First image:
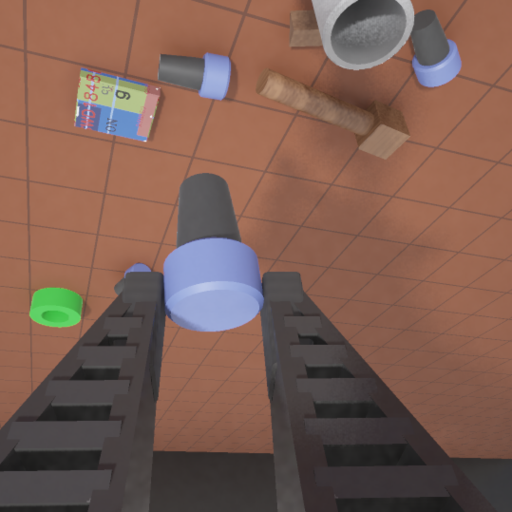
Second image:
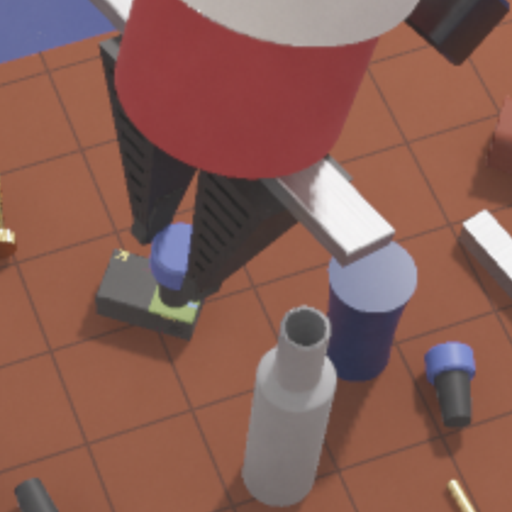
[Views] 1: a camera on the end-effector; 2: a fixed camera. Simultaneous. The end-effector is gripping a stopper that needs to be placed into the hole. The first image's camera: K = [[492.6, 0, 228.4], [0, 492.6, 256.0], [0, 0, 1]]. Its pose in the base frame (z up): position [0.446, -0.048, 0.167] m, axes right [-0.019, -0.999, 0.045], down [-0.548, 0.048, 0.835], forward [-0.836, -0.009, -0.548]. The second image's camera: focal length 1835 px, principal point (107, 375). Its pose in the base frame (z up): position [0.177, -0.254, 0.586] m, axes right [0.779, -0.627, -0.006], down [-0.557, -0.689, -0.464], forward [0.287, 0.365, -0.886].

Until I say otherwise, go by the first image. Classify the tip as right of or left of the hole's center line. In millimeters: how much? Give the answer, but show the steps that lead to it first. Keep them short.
Tip at (203, 190), hole at (368, 32)
Gap along the axis ≈ 10.2 mm
Pushed straight in, it lands at (203, 154)
Its miss has a component of 178.7 px left
Scale that way ≈ 5.14 px/mm
Offset = 178.7 / 5.14 = 34.8 mm
=> left, 34.8 mm
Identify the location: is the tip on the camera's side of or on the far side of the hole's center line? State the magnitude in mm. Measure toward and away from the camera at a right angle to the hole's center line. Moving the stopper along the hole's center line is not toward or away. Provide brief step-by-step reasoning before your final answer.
The first image: tip at (203, 190), hole at (368, 32)
The second image: tip at (175, 293), hole at (305, 327)
Let g be the gap along the axis, d the offset away from the first image's camera, and s the offset to the right in the first image
s ≈ -34.8 mm
In the first image it looks 14.3 mm out along the axis: 0.59 g + 0.77 d + 0.25 s = 14.3
In the second image it looks 3.2 mm out along the axis: 0.49 g - 0.76 d - 0.42 s = 3.2
Solving: g = 10.5 mm, d = 21.8 mm
=> far side, 21.8 mm
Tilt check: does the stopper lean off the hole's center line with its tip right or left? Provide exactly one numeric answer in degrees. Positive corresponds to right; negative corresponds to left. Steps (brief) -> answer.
Tip at (203, 190)
20 mm back along its center line: (211, 271)
If it were straight, that would be at (205, 272)
The difference has a component of 5.7 px right
At about 5.29 px/mm, that's 5.7 / 5.29 = 1.1 mm
Its rear end leans asin(1.1 / 20) = 3° that way, so its tip points left
=> -3
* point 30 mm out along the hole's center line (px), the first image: (410, 157)
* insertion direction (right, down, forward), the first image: [-0.05, -0.84, 0.55]
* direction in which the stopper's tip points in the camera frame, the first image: [-0.10, -0.83, 0.55]
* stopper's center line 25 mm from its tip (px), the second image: (180, 253)
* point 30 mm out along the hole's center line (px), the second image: (314, 278)
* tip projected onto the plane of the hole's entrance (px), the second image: (174, 310)
